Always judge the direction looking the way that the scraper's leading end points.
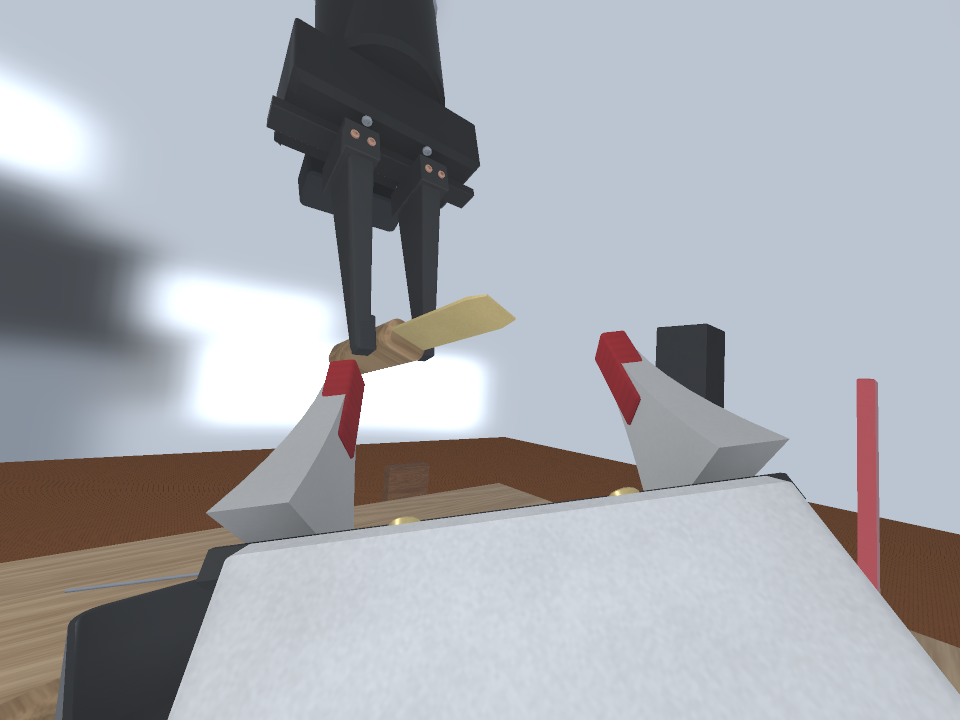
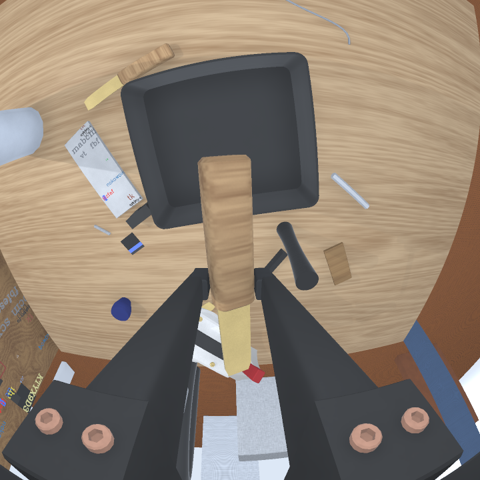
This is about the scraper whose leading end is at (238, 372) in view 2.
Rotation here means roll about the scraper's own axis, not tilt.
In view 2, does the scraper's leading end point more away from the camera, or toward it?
Away

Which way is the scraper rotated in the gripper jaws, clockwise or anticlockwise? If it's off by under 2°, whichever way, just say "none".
Anticlockwise
